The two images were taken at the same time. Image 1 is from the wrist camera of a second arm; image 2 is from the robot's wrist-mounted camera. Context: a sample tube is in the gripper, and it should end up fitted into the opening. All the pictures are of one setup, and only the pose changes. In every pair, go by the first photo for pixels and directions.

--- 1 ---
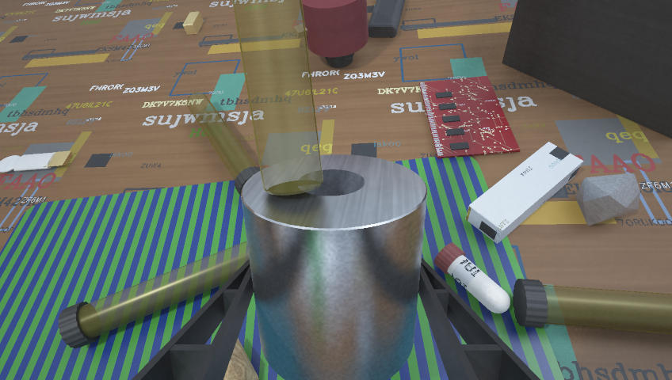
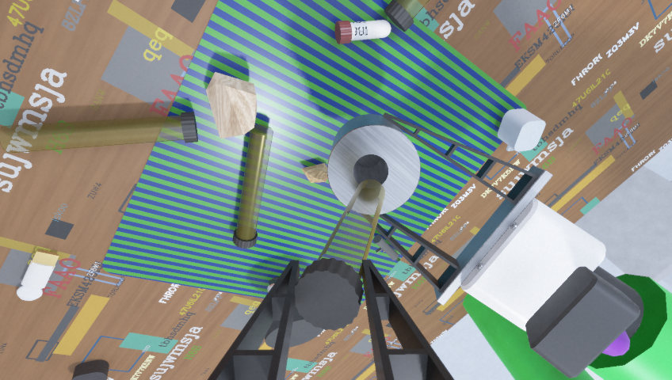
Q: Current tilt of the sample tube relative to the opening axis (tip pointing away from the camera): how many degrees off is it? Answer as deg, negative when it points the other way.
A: -9
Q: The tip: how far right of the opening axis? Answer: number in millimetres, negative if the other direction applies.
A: -11.1
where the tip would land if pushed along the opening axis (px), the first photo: (294,191)

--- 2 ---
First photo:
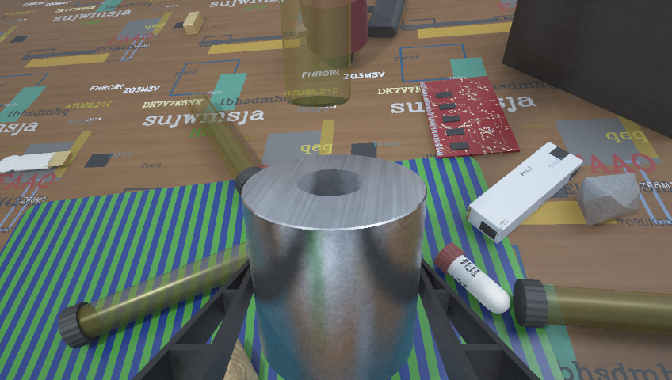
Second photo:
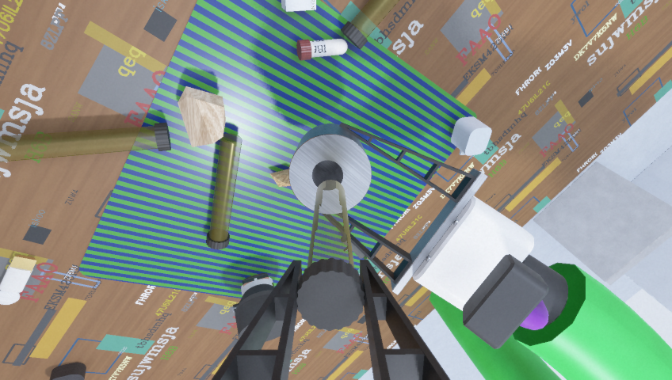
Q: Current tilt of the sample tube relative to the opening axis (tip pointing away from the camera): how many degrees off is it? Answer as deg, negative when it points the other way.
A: 0
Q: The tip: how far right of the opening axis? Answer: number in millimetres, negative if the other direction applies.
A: -2.8
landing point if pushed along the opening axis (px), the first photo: (321,187)

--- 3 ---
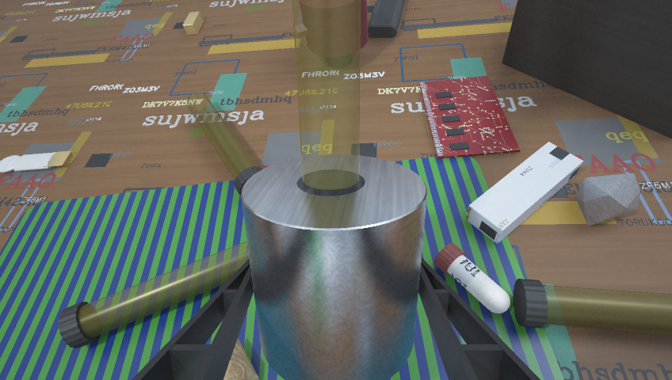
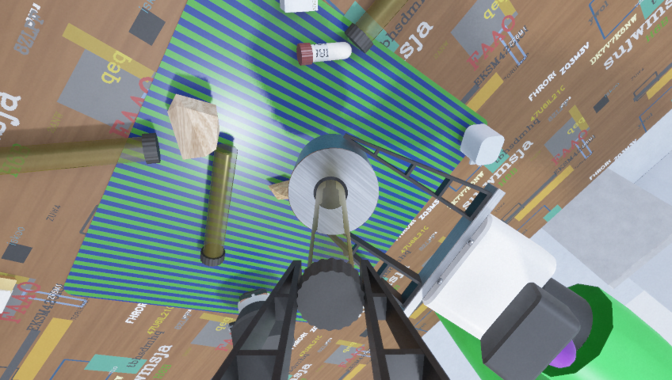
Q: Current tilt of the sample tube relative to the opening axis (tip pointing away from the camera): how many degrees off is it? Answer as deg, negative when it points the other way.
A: 0
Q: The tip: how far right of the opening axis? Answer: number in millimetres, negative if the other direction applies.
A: 0.0
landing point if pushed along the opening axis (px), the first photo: (330,181)

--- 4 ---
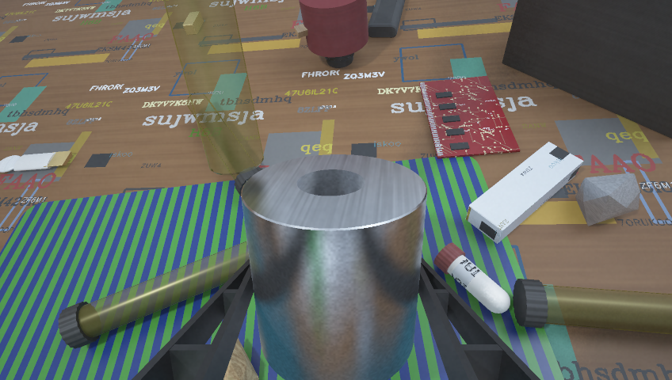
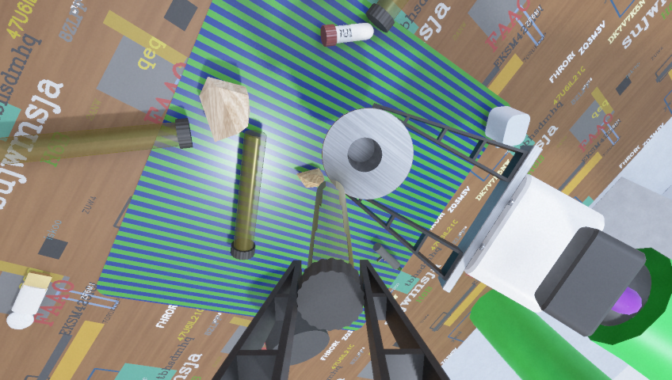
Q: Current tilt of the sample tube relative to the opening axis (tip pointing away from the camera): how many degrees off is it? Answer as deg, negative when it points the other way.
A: 3
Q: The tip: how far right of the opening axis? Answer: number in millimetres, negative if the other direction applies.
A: -28.6
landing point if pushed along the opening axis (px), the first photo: (238,174)
